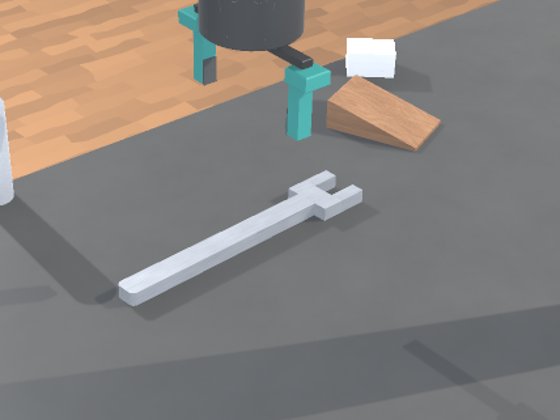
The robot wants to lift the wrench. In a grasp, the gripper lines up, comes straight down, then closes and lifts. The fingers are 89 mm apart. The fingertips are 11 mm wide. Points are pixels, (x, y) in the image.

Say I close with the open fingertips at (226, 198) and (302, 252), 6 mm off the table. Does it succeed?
Yes
